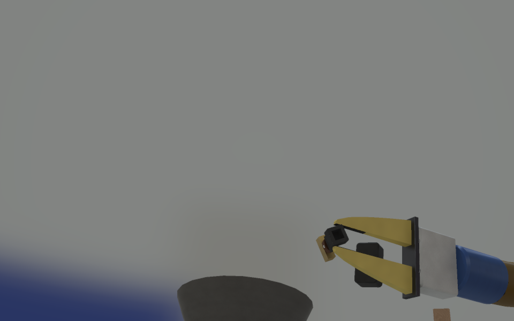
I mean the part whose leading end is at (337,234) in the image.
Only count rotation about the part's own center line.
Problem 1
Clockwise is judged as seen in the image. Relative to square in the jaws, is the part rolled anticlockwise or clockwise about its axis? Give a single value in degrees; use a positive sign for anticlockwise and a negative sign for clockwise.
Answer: 27
